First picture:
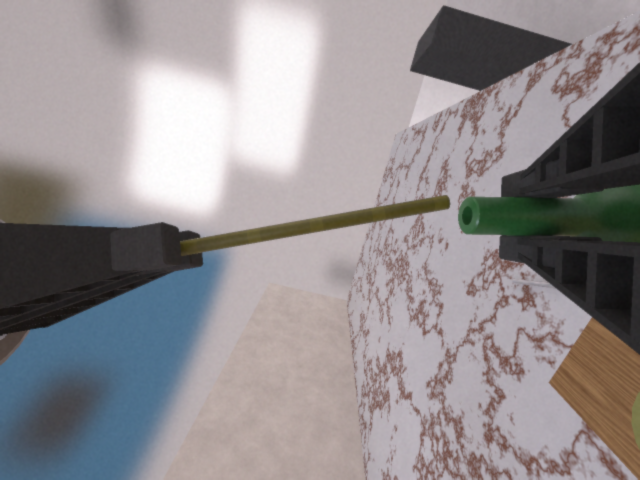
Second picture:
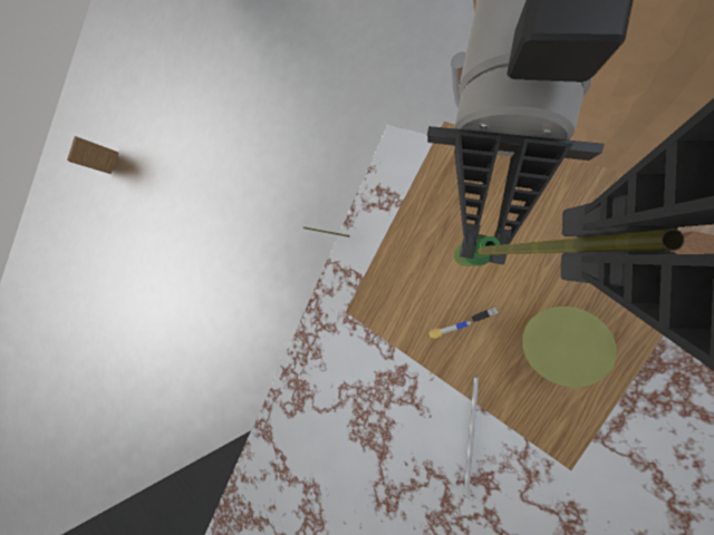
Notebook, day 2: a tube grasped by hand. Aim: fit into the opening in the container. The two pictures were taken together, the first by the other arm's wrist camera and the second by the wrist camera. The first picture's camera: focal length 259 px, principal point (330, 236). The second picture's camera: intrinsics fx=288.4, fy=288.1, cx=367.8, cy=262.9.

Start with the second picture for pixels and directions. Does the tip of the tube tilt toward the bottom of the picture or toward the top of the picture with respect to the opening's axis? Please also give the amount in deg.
2° up
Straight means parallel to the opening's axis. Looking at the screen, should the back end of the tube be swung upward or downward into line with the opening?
upward
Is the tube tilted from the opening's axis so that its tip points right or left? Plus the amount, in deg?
11° left
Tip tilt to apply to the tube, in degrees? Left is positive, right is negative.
-11°
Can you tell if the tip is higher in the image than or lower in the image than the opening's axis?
lower
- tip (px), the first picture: (446, 202)
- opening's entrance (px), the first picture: (467, 215)
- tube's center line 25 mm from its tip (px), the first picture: (366, 216)
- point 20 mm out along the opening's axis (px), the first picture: (398, 214)
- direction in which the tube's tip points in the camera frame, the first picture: [0.98, -0.17, 0.01]
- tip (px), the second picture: (482, 250)
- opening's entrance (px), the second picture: (490, 245)
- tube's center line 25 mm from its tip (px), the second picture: (500, 249)
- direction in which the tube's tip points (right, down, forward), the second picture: [0.03, -0.02, 1.00]
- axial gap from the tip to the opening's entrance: 4.1 mm
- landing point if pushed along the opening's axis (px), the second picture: (480, 251)
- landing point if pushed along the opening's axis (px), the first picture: (459, 202)
